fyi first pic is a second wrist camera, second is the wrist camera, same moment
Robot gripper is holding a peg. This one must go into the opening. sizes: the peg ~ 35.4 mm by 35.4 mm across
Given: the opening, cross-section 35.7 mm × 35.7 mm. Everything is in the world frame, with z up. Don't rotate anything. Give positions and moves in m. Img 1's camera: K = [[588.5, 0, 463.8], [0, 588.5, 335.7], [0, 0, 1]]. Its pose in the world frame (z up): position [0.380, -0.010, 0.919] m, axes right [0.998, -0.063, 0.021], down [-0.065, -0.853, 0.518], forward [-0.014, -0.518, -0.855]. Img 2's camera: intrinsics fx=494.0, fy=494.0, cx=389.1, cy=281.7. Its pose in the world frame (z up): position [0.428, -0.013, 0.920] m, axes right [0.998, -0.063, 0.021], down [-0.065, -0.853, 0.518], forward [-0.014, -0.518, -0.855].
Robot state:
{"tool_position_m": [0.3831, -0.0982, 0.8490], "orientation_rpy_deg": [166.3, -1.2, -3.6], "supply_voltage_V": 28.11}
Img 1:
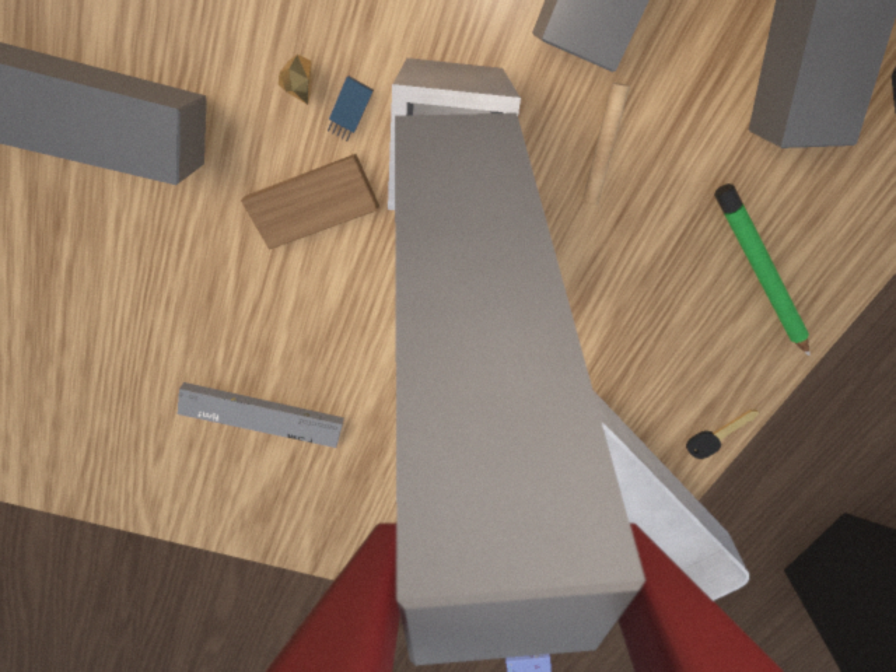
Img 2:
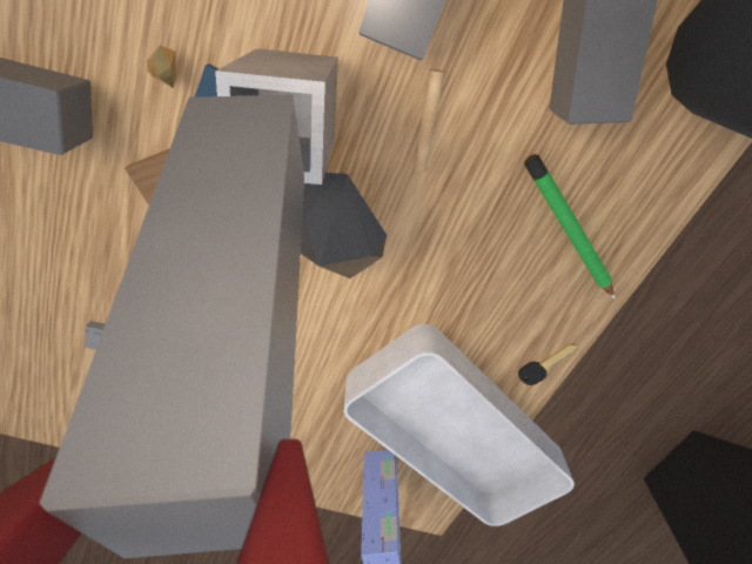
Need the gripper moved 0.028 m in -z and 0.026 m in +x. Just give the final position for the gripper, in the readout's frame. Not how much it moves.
[0.4091, -0.0982, 0.8210]

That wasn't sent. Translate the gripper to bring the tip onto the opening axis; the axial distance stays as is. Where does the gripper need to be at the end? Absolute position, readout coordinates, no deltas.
[0.3813, -0.1061, 0.8490]

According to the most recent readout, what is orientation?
[166.3, -1.2, -3.6]
